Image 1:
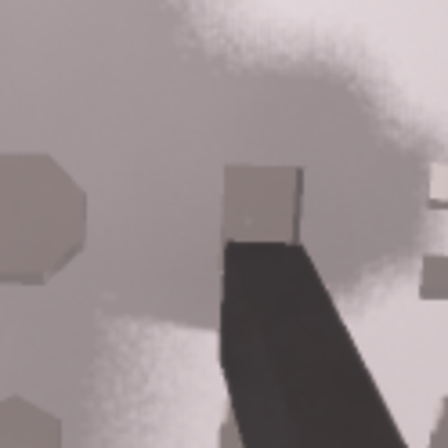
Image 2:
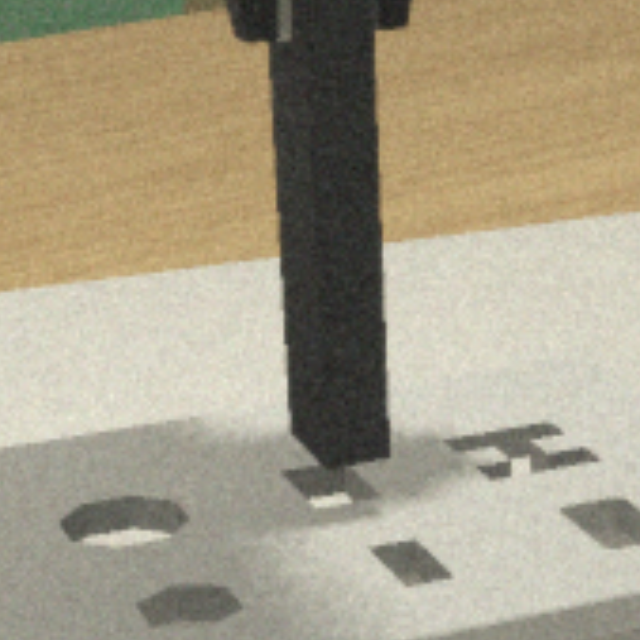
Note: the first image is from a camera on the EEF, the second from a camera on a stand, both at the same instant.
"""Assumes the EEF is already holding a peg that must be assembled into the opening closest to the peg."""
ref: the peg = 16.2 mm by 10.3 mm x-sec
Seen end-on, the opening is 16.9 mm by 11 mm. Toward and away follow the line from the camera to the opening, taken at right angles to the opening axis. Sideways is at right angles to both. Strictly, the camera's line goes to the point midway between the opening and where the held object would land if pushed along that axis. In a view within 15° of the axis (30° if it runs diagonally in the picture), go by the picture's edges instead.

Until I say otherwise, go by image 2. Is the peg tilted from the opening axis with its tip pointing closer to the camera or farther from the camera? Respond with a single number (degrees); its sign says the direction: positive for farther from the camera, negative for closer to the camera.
0.9
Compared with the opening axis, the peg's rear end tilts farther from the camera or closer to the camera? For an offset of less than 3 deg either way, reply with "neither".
neither
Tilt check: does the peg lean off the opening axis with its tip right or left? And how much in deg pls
0.5 deg right
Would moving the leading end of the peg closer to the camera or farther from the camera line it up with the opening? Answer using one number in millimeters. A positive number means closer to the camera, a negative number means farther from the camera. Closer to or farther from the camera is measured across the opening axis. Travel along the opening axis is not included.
-8
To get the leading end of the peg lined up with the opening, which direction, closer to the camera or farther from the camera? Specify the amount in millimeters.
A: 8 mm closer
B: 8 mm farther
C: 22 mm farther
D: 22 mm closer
B
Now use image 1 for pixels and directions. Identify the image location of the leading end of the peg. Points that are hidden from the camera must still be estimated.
(259, 300)
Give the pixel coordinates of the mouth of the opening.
(260, 225)
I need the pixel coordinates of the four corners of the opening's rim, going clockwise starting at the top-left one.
(224, 164), (304, 167), (295, 285), (217, 282)
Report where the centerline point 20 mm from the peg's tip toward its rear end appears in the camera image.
(280, 354)
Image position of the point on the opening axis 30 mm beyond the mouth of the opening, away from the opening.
(296, 292)
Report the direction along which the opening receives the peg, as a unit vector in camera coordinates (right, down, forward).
[-0.03, -0.41, 0.91]
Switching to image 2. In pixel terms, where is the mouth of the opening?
(330, 484)
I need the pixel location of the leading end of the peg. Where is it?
(339, 445)
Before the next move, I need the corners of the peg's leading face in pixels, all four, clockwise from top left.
(290, 433), (351, 422), (390, 458), (326, 470)
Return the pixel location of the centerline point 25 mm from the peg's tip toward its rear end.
(332, 290)
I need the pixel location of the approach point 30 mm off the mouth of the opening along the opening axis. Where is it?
(322, 302)
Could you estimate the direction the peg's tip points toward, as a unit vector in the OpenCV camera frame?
[0.02, 0.92, 0.38]
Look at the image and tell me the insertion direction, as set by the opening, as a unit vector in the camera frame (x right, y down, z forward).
[0.01, 0.93, 0.37]
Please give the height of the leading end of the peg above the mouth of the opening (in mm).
9
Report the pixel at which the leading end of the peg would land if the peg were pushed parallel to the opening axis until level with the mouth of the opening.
(341, 502)
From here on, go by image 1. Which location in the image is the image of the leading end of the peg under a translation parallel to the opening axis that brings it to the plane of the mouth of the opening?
(250, 279)
